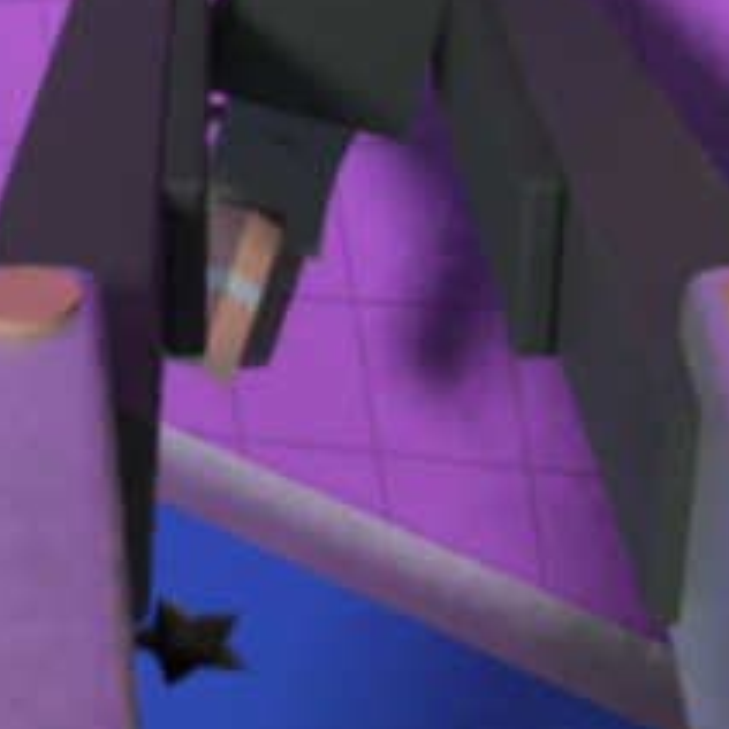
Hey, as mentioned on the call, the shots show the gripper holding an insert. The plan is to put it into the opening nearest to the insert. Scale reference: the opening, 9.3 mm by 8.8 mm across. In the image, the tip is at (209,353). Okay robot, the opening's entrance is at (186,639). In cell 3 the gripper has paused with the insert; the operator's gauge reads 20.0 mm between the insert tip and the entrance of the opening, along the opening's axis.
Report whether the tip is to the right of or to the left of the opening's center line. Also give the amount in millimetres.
left, 1.0 mm
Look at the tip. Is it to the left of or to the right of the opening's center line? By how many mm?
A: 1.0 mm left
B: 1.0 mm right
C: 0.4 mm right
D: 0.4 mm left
A
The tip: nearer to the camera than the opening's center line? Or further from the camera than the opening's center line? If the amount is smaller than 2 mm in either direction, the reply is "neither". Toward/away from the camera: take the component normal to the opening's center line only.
further
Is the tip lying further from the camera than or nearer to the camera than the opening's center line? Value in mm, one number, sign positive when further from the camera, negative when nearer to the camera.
7.6
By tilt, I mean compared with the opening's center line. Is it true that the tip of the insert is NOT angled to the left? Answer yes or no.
no
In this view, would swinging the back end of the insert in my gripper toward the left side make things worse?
No
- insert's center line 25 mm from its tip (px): (306,62)
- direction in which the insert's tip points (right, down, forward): [-0.27, 0.90, 0.35]
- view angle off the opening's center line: 51°
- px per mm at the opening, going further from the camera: 9.0
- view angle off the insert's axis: 58°
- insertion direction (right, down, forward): [-0.11, 0.94, 0.32]
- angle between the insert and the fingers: 88°
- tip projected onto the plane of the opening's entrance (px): (181,574)
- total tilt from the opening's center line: 10°
